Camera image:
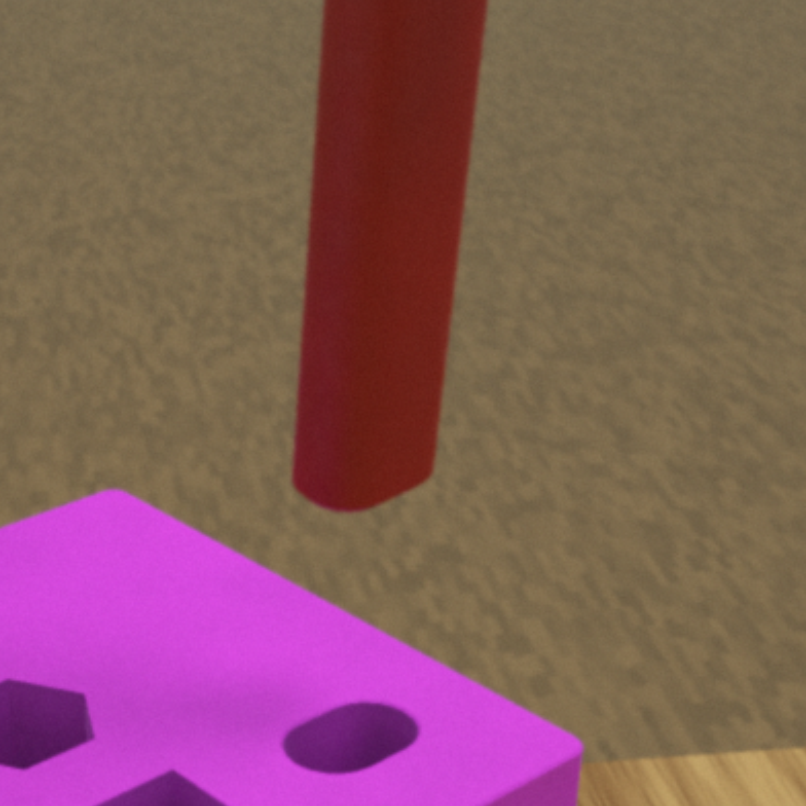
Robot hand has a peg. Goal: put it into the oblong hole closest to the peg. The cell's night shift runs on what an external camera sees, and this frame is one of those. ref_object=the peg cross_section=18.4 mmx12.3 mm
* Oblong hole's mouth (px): [351, 735]
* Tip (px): [362, 480]
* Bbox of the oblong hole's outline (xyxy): [283, 700, 418, 772]
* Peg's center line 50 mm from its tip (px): [400, 66]
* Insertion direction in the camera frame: [0.00, 0.88, 0.48]
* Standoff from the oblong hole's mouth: 36 mm
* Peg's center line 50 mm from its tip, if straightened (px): [380, 50]
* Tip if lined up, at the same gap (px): [361, 480]
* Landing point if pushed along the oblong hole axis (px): [351, 735]
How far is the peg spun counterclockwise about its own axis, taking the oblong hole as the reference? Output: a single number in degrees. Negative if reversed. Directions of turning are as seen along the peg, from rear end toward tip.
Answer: 1.1
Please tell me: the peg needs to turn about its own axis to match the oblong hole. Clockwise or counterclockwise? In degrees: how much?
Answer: Clockwise, 1.1°
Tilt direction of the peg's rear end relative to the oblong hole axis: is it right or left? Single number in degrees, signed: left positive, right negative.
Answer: -2.4
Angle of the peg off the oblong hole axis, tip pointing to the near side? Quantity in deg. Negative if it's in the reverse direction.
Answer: -6.2
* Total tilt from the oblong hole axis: 6.7°
